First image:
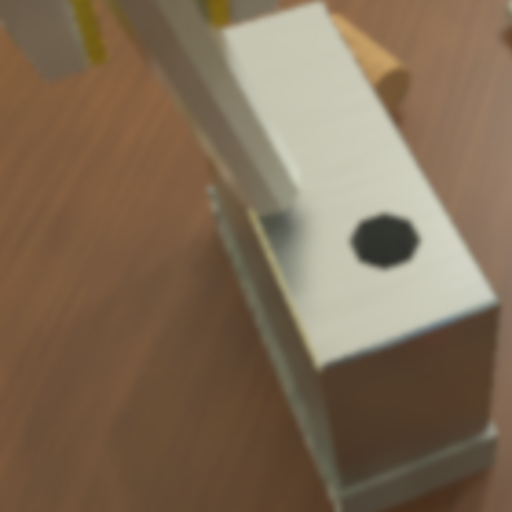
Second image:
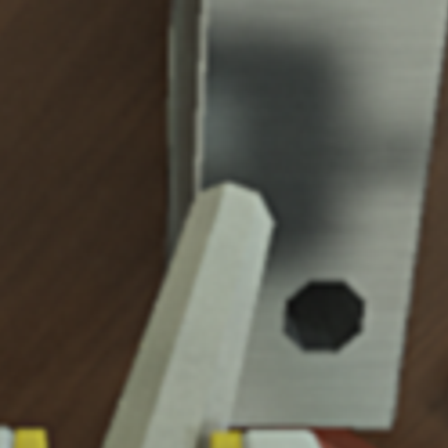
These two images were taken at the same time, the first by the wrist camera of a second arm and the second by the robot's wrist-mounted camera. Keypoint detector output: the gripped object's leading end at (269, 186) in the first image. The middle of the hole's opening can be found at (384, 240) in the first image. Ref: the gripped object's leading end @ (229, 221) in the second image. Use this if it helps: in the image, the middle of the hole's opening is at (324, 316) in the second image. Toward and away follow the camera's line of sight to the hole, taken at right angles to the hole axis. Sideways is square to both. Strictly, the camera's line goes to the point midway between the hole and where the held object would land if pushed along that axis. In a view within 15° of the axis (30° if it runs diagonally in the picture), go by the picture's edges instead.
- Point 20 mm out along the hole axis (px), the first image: (379, 154)
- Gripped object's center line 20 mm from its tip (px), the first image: (232, 126)
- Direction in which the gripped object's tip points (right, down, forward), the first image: [0.14, 0.47, 0.87]
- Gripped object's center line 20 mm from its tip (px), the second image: (202, 313)
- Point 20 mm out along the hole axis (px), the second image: (356, 390)
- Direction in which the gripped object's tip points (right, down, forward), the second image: [0.20, -0.56, 0.81]
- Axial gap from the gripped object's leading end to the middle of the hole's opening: 4.2 mm
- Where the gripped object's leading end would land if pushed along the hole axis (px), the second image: (226, 210)
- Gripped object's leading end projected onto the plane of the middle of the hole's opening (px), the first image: (272, 203)

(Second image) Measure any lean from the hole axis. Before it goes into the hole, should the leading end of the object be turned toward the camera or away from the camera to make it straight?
away

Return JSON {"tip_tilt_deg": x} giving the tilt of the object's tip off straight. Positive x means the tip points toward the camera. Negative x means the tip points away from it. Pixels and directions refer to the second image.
{"tip_tilt_deg": 5}

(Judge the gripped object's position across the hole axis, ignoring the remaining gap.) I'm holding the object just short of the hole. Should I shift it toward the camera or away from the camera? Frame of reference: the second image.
I should shift it away from the camera.

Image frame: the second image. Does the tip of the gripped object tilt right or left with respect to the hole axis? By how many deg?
Right, 16°

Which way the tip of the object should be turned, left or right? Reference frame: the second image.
It should be turned to the left.
